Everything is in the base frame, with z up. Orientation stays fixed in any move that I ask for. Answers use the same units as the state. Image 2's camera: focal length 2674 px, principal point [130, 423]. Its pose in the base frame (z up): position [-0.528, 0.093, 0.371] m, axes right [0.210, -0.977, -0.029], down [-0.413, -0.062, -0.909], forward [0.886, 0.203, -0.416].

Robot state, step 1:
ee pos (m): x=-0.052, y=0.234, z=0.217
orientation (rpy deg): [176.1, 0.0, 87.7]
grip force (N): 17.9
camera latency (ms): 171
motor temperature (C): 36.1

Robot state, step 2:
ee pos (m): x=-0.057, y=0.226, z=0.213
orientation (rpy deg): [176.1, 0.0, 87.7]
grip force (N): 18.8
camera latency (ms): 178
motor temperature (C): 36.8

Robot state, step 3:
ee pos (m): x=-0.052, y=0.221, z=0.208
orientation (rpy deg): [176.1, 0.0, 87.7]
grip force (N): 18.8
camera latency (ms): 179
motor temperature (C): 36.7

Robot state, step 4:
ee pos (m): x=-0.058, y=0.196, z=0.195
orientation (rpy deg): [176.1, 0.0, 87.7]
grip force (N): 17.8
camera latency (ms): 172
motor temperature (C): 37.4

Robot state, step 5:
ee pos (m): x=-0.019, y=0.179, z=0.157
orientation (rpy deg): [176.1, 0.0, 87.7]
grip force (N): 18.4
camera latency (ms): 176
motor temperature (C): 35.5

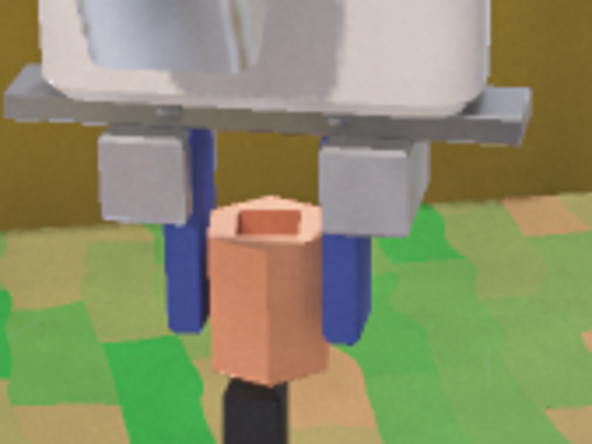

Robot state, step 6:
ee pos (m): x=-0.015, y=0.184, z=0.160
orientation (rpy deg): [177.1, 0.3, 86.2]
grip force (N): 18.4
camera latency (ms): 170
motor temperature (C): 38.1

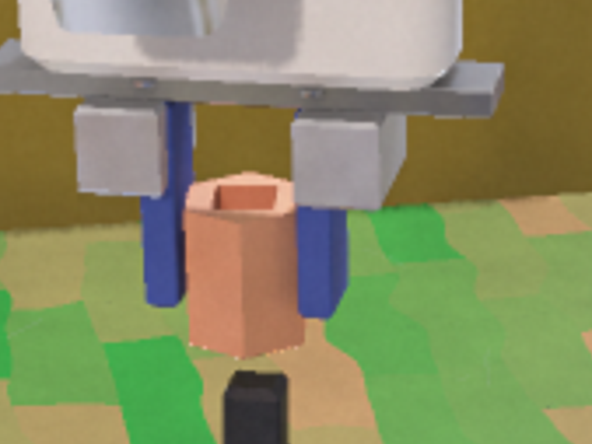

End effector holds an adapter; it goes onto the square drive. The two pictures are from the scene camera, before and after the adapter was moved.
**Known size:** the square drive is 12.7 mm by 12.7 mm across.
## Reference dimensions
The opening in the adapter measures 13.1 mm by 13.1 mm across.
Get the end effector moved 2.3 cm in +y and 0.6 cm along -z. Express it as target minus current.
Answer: x=0.000, y=0.023, z=-0.006
